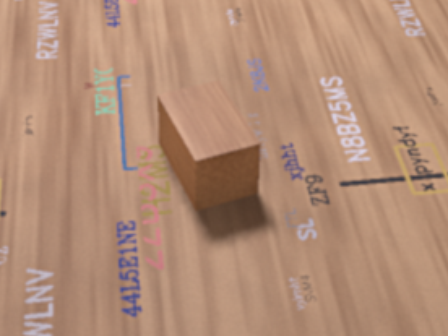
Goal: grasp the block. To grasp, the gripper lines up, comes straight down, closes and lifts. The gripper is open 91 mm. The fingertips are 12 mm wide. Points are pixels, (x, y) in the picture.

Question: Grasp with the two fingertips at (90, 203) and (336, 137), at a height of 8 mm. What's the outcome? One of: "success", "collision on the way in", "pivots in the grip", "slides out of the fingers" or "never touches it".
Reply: success
